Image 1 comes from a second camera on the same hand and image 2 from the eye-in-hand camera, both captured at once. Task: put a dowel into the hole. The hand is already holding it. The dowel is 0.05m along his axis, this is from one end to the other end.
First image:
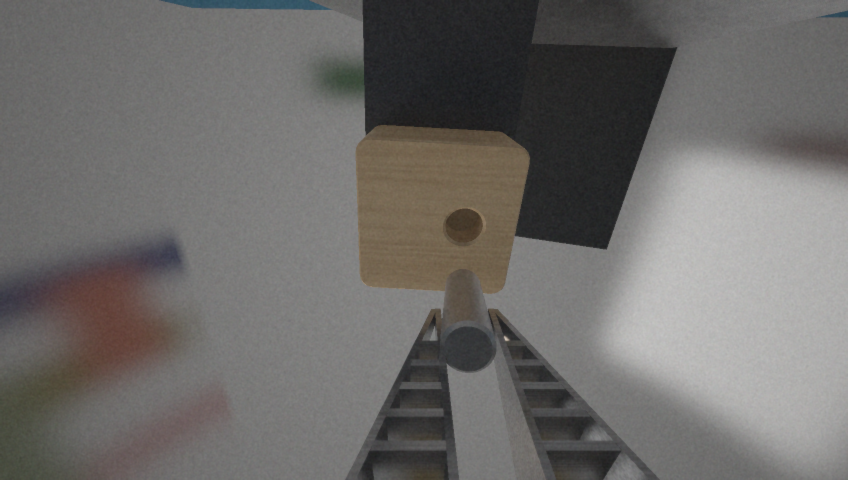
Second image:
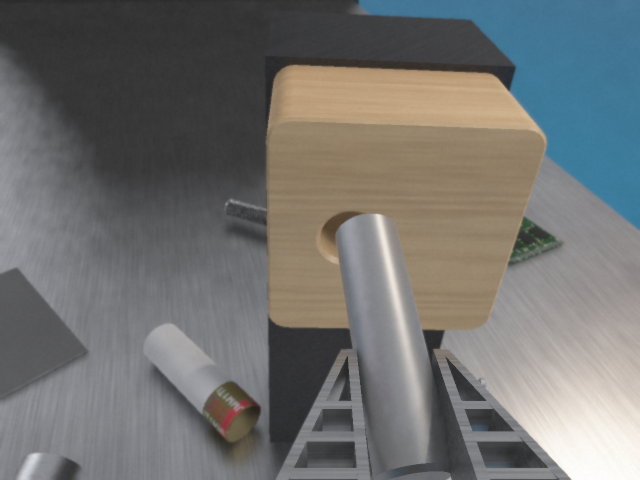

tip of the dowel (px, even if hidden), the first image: [462, 285]
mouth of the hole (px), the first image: [464, 227]
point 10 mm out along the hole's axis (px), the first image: [467, 237]
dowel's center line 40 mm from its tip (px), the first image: [466, 331]
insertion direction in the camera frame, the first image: [0.03, -0.45, 0.89]
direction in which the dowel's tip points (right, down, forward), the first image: [0.11, -0.16, 0.98]
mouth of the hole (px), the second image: [349, 239]
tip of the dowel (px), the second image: [365, 230]
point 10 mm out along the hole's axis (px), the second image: [352, 263]
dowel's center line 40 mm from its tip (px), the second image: [403, 419]
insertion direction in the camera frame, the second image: [-0.03, -0.59, 0.80]
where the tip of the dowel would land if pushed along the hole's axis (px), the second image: [358, 185]
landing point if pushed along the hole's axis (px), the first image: [458, 260]
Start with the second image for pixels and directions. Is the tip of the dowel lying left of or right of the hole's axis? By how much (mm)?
right, 3.8 mm
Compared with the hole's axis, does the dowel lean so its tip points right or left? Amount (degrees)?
left, 2 degrees
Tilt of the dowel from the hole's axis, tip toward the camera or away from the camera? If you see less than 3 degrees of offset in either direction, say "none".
toward
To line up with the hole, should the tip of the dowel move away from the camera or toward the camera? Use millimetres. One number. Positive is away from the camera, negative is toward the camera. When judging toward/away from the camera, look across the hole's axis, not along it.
15.4
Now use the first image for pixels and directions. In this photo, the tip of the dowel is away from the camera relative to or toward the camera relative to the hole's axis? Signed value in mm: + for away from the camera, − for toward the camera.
15.0
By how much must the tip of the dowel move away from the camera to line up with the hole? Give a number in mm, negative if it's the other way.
-15.0
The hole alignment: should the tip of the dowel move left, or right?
right
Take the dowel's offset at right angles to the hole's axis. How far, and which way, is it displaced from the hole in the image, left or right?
5.1 mm left
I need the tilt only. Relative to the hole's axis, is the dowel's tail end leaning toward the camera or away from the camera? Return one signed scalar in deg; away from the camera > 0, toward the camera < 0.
-18
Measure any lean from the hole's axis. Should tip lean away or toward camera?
toward
